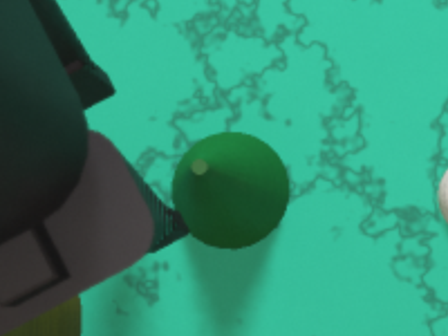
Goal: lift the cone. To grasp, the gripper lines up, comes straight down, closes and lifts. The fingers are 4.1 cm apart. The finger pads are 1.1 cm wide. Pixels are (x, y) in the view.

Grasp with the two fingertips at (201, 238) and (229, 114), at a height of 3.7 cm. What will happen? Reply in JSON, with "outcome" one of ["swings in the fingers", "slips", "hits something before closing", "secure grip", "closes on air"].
{"outcome": "secure grip"}
